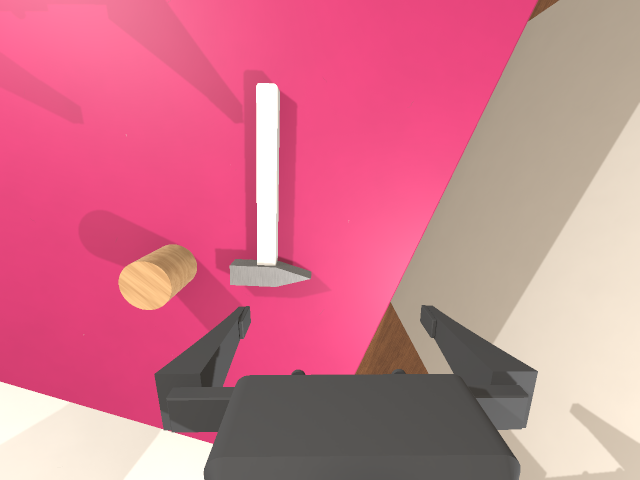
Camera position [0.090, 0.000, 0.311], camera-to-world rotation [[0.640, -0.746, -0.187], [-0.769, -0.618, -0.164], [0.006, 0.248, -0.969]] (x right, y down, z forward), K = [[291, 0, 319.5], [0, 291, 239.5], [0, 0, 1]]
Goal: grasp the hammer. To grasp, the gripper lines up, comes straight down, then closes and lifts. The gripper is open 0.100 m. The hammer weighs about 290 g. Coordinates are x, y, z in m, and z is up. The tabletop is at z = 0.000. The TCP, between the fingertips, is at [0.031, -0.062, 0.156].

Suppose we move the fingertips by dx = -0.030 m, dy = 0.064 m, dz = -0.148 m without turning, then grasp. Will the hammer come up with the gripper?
Yes.

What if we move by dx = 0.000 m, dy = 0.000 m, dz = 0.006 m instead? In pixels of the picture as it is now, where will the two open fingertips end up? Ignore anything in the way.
[248, 319] and [424, 318]

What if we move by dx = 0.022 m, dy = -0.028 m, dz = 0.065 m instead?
[307, 402] and [573, 400]

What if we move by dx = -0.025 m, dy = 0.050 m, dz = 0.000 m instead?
[155, 294] and [328, 293]

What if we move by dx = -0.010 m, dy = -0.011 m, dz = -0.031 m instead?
[264, 310] and [406, 309]

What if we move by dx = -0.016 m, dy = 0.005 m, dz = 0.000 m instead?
[227, 328] and [395, 327]

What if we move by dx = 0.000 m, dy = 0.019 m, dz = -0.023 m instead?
[235, 279] and [387, 279]

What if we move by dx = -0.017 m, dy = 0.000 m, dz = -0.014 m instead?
[240, 321] and [394, 320]

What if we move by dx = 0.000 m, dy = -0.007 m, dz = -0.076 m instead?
[277, 273] and [395, 273]
